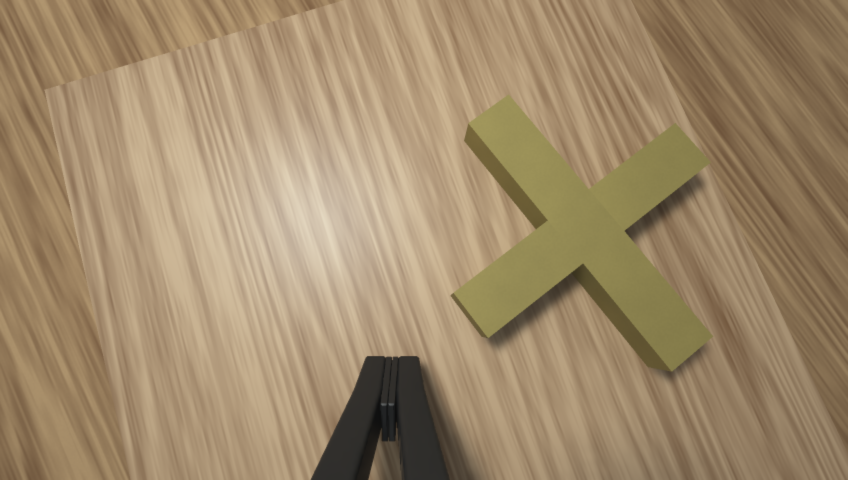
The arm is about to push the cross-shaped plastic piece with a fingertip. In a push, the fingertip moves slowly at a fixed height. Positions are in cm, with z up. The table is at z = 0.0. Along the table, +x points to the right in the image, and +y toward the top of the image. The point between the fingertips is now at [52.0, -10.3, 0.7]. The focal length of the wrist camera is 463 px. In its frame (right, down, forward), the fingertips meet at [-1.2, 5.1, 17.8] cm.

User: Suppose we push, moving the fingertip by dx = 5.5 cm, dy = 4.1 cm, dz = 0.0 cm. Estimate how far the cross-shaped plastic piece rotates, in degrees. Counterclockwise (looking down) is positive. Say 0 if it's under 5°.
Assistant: 0

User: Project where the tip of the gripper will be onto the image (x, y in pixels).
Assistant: [529, 268]

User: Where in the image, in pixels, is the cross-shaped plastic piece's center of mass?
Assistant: [578, 230]

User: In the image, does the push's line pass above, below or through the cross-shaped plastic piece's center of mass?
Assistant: Through it
